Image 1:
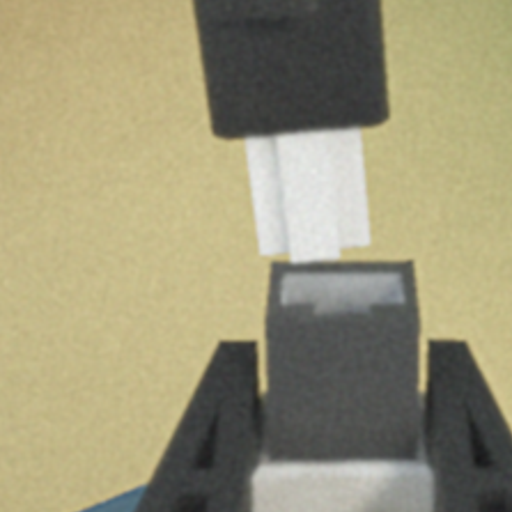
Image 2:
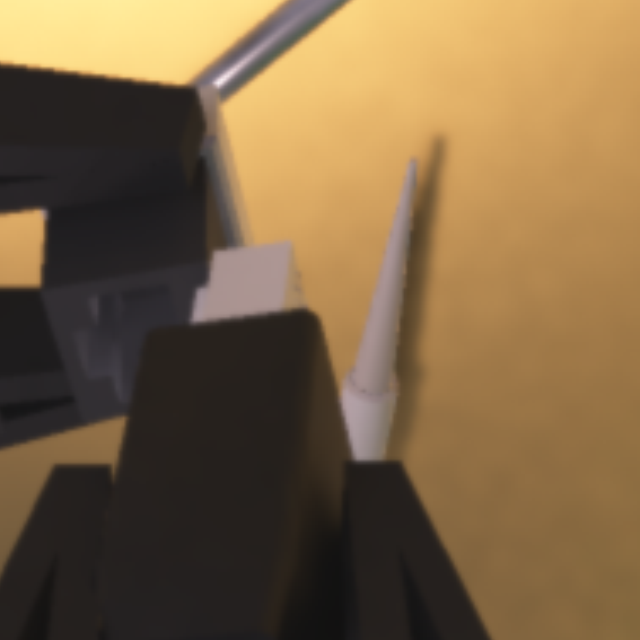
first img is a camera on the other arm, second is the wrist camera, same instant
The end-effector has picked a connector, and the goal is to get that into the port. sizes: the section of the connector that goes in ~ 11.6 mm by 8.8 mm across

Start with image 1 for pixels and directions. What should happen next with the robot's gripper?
Tilt the connector's back end 5° right and 6° away from the camera, pivoting on its leading end. Move the connector 2.8 mm right and 11.5 mm toward the camera. Then slide it straight in.

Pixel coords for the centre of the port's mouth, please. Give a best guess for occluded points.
[342, 288]

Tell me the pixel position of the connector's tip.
[315, 236]

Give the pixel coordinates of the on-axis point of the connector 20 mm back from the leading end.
[296, 62]

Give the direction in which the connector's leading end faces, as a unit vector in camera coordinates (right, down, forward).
[0.07, 0.85, 0.52]

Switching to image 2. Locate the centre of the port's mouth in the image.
[143, 344]

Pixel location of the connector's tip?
[267, 301]

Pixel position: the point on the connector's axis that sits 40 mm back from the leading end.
[224, 617]

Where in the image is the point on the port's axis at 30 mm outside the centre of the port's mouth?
[140, 589]

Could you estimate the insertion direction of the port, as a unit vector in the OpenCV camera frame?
[-0.03, -0.65, 0.76]

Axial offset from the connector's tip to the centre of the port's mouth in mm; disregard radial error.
0.9 mm

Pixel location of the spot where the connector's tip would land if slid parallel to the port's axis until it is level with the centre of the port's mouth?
[267, 295]

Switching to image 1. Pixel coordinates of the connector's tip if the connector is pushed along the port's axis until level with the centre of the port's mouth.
[315, 244]

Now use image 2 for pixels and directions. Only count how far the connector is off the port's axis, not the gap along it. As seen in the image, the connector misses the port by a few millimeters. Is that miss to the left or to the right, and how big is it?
To the right, 10.7 mm

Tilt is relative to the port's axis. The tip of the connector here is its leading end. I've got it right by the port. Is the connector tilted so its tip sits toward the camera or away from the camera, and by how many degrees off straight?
Tip away from the camera, 4°

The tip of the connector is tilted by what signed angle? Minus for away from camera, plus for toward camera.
-4°
